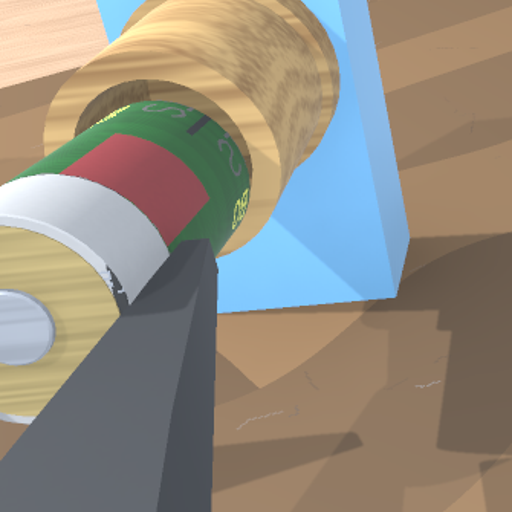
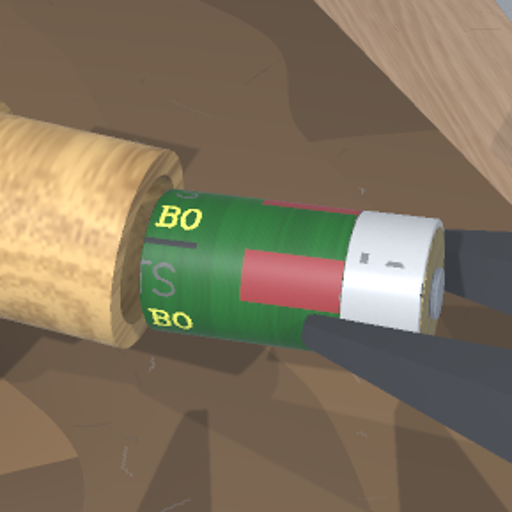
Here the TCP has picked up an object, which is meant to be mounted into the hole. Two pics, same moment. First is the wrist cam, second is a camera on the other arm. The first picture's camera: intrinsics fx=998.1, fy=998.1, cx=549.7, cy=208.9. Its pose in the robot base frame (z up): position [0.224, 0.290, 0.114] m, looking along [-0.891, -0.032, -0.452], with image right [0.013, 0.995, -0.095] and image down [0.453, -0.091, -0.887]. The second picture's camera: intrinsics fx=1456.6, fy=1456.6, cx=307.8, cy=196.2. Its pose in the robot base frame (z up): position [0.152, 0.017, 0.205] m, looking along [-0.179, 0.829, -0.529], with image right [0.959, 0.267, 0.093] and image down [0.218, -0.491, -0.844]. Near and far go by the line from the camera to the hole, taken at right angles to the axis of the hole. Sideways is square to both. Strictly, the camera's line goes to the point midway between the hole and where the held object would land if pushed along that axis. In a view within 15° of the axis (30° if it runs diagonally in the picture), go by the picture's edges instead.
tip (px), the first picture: [167, 180]
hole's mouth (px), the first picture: [163, 162]
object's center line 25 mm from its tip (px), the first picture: [104, 239]
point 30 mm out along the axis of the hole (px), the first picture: [88, 256]
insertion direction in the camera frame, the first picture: [-0.01, -0.45, 0.89]
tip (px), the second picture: [162, 258]
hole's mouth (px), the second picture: [148, 249]
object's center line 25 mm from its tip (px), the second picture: [295, 275]
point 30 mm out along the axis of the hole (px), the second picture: [306, 287]
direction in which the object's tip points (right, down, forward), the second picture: [-0.97, -0.11, 0.22]
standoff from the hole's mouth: 2.5 mm
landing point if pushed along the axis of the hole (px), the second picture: [150, 255]
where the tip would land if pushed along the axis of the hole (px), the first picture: [172, 173]

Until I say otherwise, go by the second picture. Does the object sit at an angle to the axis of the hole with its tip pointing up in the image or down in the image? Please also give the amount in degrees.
6.0° down

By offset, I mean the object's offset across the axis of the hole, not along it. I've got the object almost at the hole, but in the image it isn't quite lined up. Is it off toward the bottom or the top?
bottom

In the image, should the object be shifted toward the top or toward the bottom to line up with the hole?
Toward the top

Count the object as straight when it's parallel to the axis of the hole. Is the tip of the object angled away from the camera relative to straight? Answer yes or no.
yes

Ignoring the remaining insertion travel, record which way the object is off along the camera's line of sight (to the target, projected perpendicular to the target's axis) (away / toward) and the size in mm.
Away, 1.9 mm

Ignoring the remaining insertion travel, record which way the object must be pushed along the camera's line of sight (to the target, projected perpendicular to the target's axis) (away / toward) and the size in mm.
Toward, 1.9 mm

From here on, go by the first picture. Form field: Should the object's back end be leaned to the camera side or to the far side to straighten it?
The back end should be leaned 5.4° to the far side.

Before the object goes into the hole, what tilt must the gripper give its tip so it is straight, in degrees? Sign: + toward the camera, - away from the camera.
+5.4°

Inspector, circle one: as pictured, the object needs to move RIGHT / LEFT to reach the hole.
Left
